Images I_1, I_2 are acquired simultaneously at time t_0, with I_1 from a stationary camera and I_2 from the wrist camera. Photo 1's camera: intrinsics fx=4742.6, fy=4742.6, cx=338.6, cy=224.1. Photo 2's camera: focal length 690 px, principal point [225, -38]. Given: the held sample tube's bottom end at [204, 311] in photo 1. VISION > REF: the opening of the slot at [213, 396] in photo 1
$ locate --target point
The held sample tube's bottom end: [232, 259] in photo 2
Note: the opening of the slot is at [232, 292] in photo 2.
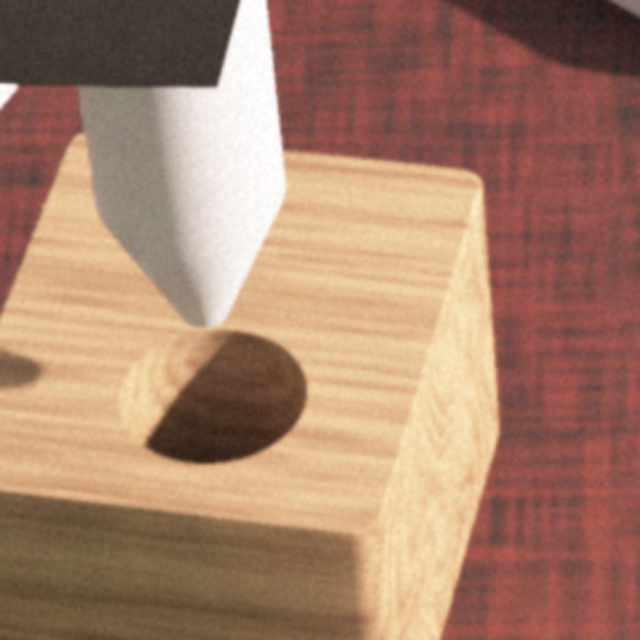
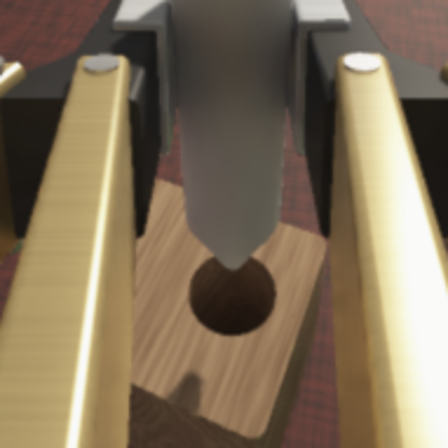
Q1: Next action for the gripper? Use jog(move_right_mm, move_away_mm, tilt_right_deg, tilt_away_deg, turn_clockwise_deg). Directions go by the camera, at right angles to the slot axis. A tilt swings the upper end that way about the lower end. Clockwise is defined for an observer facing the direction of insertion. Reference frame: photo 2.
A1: jog(-0.3, -0.1, 0, 0, 0)
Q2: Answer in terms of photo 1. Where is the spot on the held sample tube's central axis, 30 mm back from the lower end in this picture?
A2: [179, 112]
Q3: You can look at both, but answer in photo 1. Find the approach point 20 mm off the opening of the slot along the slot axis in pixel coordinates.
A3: [197, 268]
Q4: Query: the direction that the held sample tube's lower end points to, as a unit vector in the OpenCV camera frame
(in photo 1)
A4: [0.07, 0.72, 0.69]
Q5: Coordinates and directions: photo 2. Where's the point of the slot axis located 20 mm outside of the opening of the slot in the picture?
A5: [231, 243]
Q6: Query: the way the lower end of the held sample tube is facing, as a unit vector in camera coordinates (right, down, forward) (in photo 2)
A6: [0.01, 0.82, 0.57]
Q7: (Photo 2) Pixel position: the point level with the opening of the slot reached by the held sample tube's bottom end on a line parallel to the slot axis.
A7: [233, 291]
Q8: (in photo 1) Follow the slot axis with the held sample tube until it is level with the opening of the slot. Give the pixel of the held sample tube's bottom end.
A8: [215, 397]
